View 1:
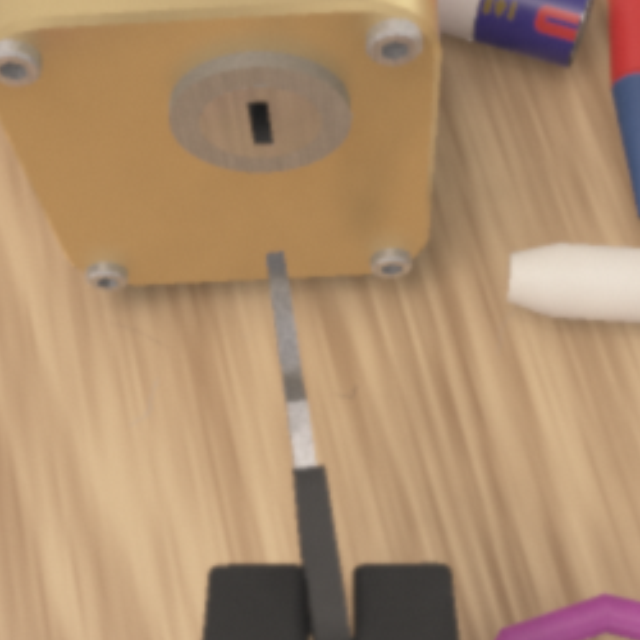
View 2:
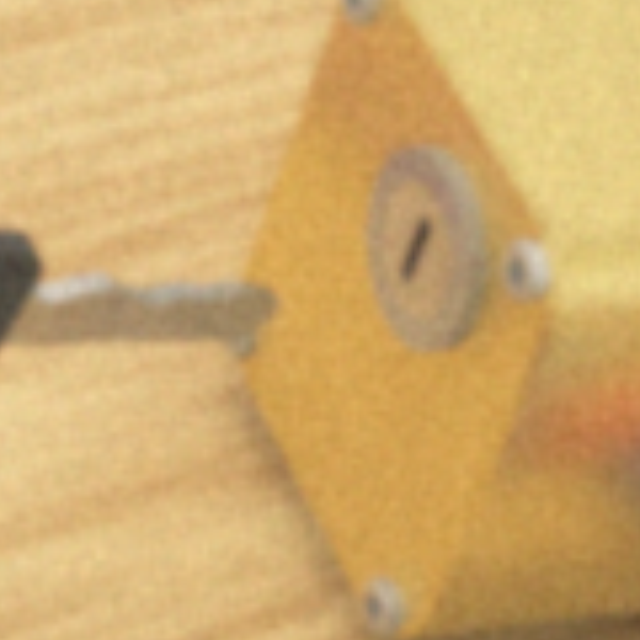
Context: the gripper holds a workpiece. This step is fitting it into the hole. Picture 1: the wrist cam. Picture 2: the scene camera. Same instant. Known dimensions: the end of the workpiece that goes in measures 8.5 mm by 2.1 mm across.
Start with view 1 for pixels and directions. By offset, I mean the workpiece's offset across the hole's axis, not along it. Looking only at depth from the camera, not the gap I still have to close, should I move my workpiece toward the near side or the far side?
Toward the near side.
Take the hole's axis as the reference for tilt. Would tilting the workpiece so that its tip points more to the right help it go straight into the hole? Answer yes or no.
yes
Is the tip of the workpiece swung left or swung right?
It's swung left.
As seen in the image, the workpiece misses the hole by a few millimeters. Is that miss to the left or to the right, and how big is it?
To the right, 1.5 mm
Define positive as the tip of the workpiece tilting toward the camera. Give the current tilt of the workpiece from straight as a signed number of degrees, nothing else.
-13
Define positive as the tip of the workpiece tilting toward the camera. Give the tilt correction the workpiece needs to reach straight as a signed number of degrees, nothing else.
13
